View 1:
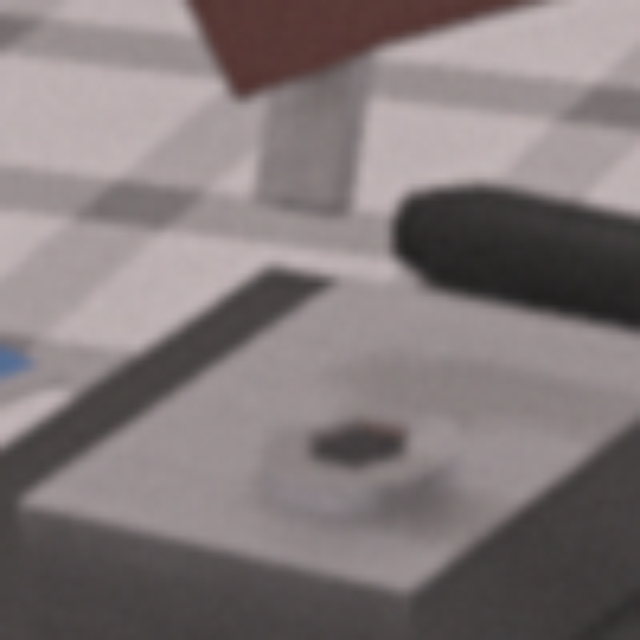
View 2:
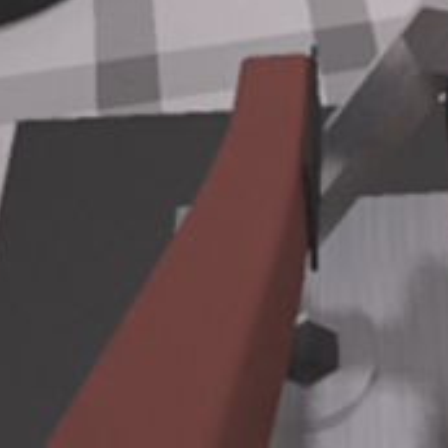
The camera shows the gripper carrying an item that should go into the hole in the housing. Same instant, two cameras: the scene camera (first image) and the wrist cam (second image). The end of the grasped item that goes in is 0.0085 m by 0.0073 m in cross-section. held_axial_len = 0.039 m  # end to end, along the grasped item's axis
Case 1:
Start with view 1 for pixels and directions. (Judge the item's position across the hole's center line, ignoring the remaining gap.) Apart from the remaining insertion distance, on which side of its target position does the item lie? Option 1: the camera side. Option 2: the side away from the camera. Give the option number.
2
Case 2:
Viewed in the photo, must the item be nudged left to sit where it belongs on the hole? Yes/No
No
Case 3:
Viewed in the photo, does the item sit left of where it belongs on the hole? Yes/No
Yes
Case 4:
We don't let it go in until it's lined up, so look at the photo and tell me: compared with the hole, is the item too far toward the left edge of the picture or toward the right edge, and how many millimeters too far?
Toward the left edge, 3.2 mm
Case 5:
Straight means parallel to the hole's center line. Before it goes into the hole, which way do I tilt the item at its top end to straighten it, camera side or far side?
Camera side
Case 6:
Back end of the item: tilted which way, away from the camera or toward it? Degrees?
Away from the camera, 28°
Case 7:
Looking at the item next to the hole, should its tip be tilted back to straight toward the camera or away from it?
Its tip should be tilted back away from the camera.
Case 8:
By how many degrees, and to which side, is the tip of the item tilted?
13° to the left
